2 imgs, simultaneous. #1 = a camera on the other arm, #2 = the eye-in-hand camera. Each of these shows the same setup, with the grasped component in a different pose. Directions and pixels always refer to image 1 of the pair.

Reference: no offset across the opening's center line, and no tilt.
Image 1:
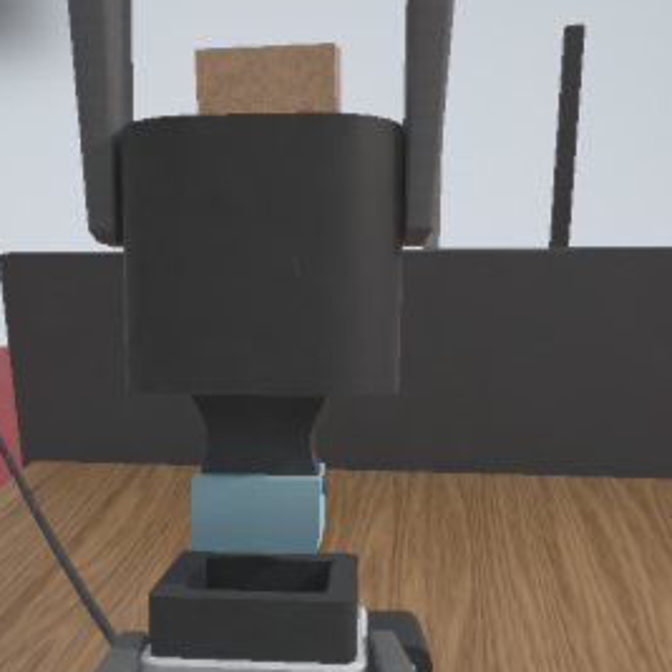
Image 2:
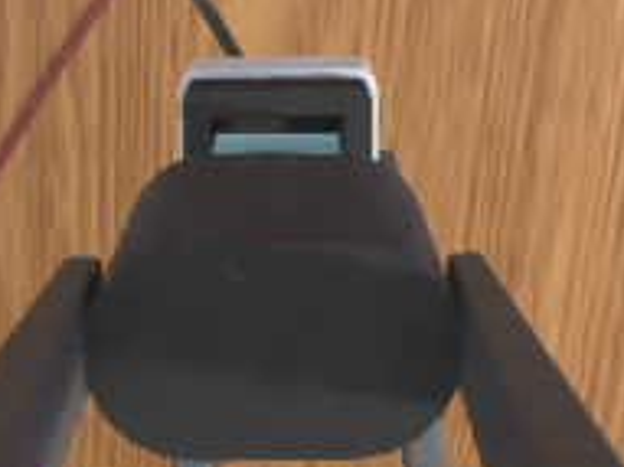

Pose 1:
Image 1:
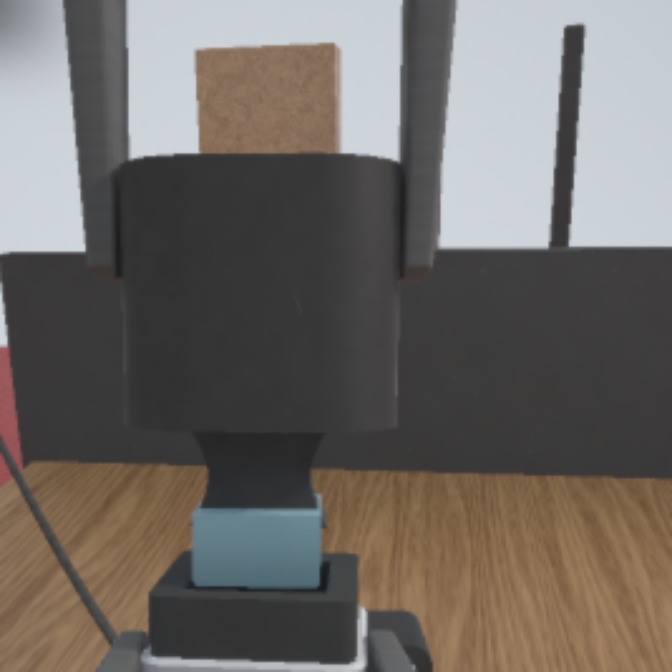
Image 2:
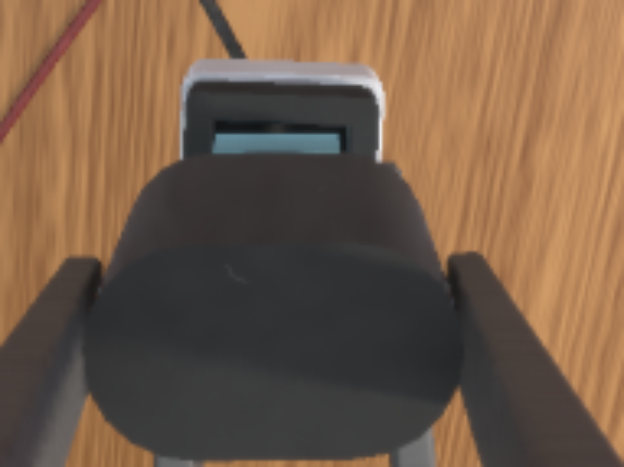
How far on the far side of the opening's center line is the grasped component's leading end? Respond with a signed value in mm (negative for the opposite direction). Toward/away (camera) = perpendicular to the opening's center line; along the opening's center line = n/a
0
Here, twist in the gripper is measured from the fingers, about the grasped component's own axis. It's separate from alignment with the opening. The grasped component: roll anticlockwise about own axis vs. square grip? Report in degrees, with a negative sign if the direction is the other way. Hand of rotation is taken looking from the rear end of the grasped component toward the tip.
0
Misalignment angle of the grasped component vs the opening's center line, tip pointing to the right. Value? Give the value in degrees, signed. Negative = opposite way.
0
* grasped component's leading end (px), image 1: (260, 572)
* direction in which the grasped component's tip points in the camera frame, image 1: [0.00, 0.99, 0.15]

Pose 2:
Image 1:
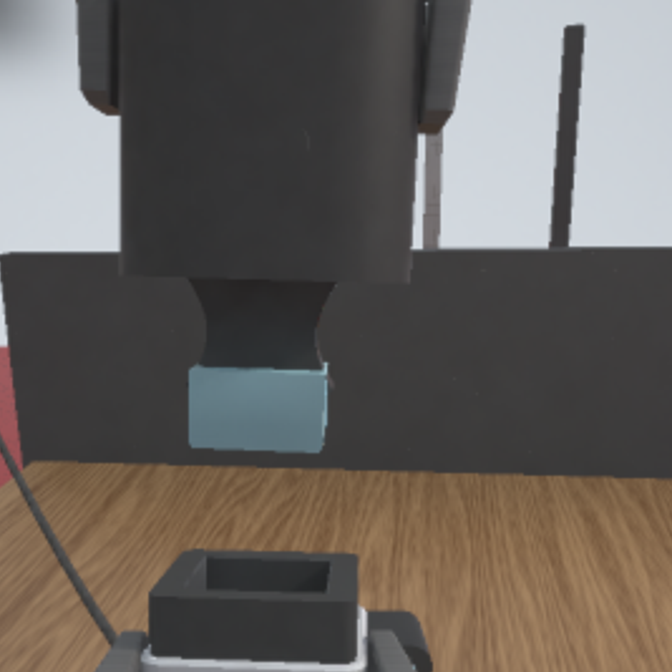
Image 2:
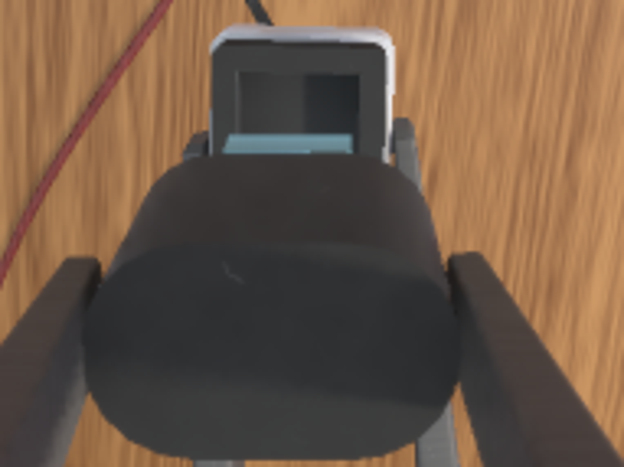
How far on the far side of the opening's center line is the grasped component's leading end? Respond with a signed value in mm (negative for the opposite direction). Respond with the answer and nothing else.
-6
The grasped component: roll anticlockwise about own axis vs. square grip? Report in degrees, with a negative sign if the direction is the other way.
0
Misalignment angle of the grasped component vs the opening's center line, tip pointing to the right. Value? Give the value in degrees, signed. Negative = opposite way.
-1
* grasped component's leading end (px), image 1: (260, 439)
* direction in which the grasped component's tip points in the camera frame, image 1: [-0.03, 0.98, 0.21]

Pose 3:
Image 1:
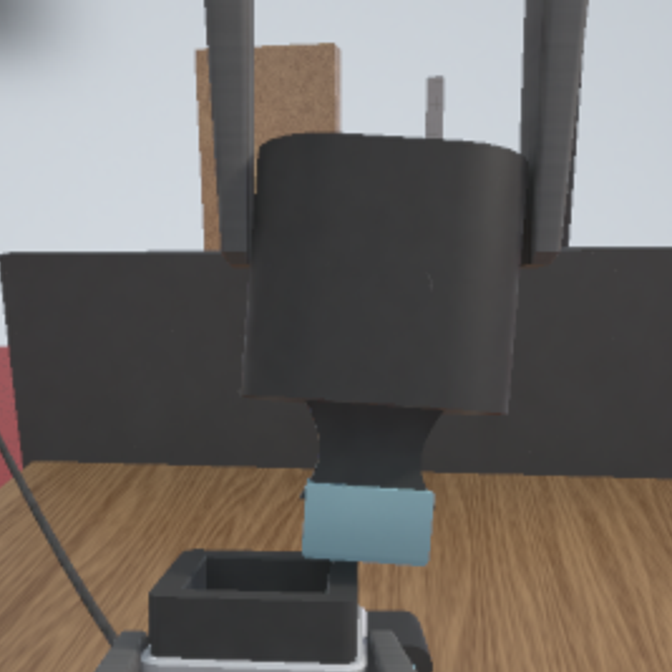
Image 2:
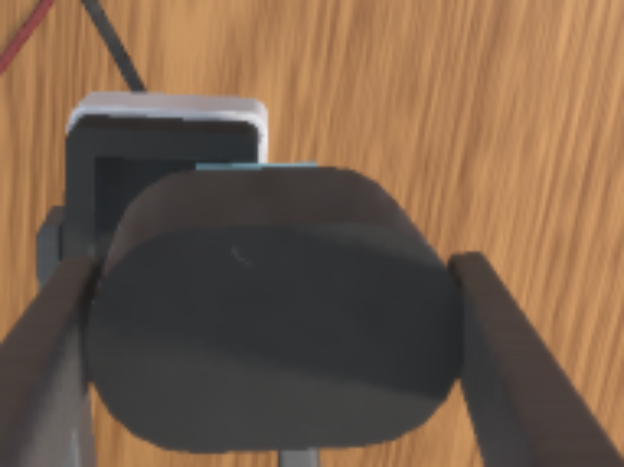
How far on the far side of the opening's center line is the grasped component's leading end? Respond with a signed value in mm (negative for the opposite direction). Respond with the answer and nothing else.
1
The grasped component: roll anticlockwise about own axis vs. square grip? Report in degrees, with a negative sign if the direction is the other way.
0
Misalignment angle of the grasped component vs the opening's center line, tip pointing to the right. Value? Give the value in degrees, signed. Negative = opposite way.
-4
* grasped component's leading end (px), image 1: (361, 554)
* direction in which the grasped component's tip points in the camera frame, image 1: [-0.07, 1.00, 0.05]

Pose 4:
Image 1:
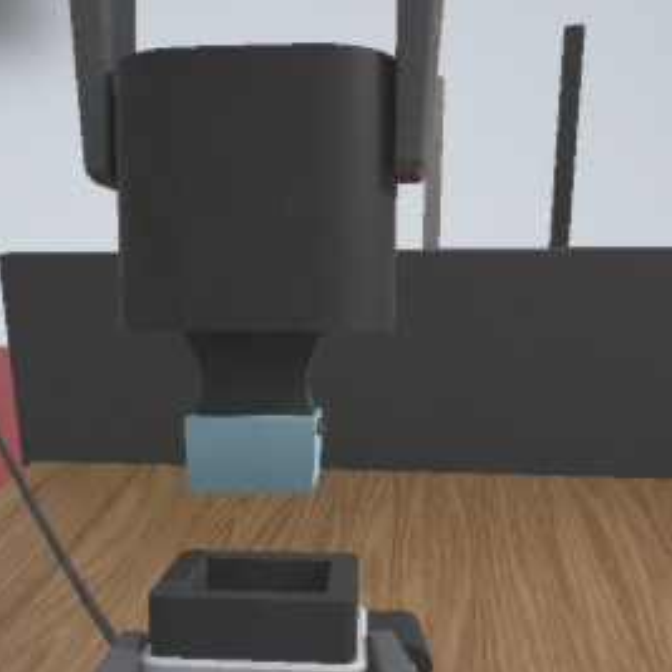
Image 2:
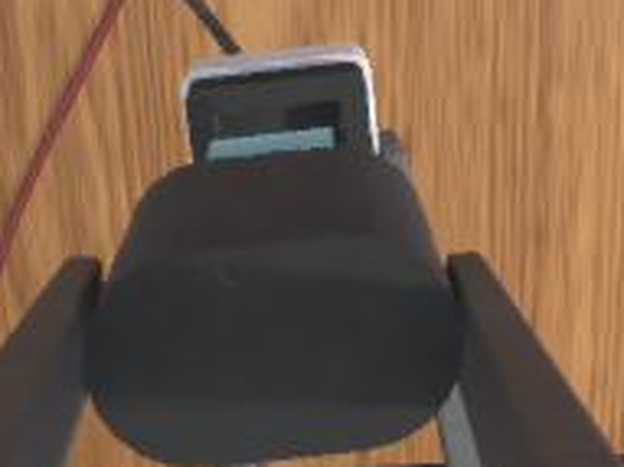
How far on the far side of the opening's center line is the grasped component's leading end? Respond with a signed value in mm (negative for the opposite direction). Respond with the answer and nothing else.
1
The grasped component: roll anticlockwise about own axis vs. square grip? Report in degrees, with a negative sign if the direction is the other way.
6
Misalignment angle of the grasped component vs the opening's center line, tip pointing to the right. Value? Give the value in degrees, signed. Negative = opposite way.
0
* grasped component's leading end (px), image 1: (256, 483)
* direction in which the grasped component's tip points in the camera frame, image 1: [0.00, 0.99, 0.15]
